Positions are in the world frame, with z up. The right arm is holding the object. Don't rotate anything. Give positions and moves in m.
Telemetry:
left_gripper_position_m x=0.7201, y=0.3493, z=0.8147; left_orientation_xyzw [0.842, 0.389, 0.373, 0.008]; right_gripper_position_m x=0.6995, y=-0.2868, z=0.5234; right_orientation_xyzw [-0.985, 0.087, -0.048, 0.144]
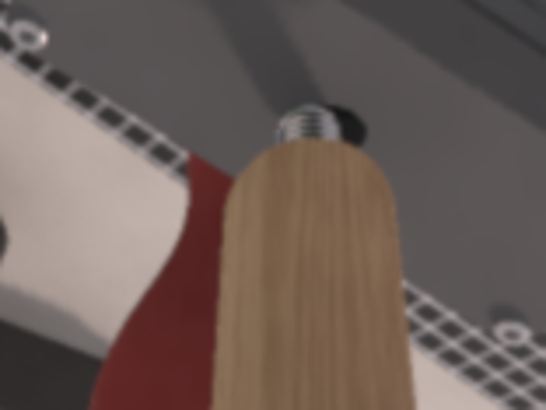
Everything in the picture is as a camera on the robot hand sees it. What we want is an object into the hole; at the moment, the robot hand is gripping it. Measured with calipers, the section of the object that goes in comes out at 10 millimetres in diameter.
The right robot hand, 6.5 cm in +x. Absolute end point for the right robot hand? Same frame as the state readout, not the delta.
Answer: x=0.7645, y=-0.2868, z=0.5234
